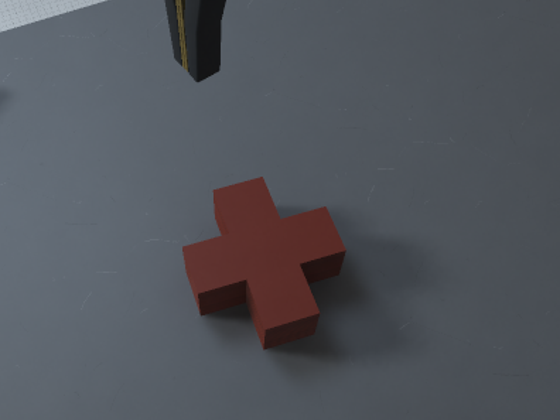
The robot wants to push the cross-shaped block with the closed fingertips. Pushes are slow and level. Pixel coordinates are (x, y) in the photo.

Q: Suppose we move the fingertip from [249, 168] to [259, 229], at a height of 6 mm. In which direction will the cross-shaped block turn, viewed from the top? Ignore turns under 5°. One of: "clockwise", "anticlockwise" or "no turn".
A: no turn
